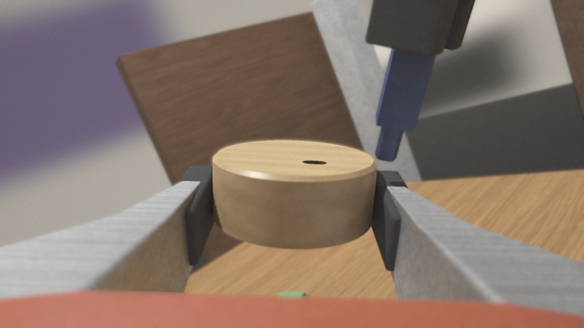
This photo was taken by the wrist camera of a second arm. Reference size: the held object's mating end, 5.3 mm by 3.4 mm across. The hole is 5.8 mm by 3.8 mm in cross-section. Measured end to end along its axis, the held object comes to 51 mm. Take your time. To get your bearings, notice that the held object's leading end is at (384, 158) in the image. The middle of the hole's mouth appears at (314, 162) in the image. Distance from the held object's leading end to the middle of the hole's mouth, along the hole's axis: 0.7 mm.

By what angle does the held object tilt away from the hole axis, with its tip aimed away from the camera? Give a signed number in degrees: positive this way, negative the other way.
11
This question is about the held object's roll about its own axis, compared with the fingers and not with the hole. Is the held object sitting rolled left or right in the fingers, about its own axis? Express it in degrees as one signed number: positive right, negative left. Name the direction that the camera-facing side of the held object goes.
23
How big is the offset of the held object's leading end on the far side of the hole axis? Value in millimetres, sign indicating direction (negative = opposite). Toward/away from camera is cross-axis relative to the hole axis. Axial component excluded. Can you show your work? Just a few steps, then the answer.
Tip at (384, 158), hole at (314, 162)
Gap along the axis ≈ 0.7 mm
Pushed straight in, it lands at (384, 161)
Its miss has a component of 5.6 px farther from the camera
Scale that way ≈ 0.97 px/mm
Offset = 5.6 / 0.97 = 5.8 mm
Answer: 5.8
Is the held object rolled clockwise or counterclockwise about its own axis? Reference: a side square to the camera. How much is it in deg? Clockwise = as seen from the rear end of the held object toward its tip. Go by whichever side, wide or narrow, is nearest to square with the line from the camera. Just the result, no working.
Counterclockwise, 8°
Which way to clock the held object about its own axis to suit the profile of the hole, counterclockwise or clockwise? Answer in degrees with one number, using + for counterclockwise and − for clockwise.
4
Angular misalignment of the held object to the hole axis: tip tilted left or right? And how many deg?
Left, 7°
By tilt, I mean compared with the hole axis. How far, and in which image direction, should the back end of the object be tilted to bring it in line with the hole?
7° to the left
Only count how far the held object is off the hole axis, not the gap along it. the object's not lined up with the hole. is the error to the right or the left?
to the right
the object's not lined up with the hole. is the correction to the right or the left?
to the left
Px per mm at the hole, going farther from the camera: 1.1
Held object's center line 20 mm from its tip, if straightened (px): (392, 74)
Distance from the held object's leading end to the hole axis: 17.4 mm
